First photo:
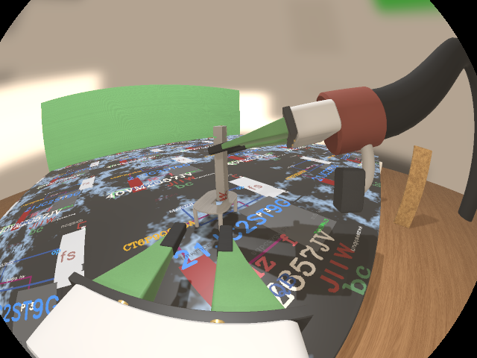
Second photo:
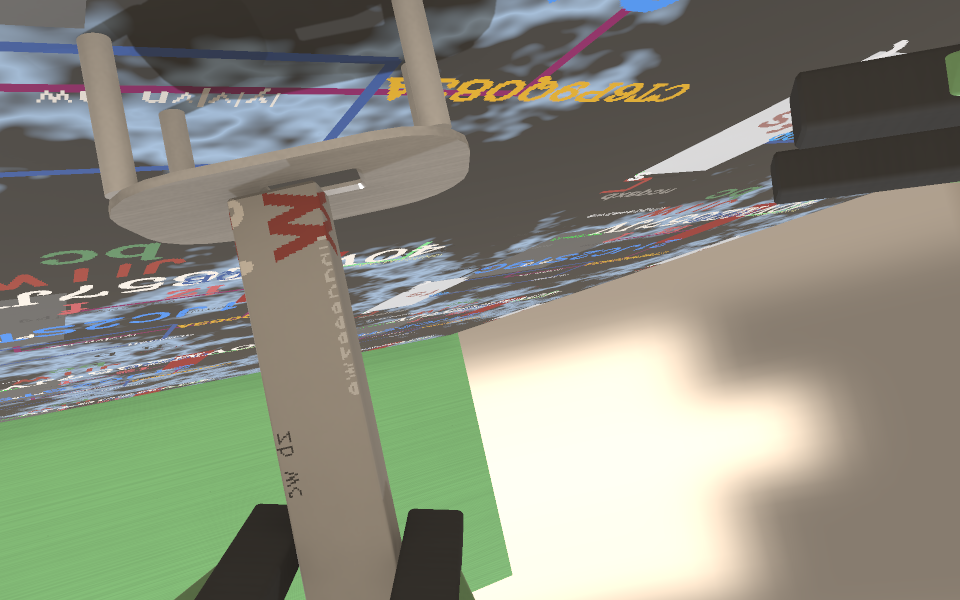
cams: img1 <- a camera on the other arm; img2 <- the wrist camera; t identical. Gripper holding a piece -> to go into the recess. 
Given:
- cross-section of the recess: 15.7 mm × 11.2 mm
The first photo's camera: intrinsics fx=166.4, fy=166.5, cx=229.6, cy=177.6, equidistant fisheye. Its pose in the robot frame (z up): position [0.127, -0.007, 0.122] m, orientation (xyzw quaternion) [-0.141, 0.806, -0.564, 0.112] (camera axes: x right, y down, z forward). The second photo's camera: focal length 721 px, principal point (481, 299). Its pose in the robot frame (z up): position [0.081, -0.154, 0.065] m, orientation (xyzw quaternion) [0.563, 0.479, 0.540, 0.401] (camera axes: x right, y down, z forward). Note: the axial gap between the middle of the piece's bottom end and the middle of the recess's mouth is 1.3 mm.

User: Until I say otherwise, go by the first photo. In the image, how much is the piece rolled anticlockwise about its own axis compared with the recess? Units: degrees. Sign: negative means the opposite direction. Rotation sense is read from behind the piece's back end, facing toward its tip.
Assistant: 2.3
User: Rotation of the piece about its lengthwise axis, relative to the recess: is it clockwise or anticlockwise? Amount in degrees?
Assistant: 2.3° anticlockwise
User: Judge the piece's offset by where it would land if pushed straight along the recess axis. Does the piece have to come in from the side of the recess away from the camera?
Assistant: Yes
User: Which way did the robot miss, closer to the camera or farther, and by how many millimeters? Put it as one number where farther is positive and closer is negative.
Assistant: +3.8 mm
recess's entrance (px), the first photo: (218, 201)
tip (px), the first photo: (222, 198)
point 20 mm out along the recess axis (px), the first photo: (217, 186)
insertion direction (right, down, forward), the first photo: [0.02, 0.94, 0.34]
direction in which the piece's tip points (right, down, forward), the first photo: [0.02, 0.94, 0.34]
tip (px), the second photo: (278, 196)
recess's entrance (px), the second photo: (315, 187)
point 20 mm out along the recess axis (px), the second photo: (339, 297)
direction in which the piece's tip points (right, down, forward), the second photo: [-0.22, -0.97, 0.09]
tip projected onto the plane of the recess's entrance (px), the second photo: (277, 189)
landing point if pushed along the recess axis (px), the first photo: (222, 199)
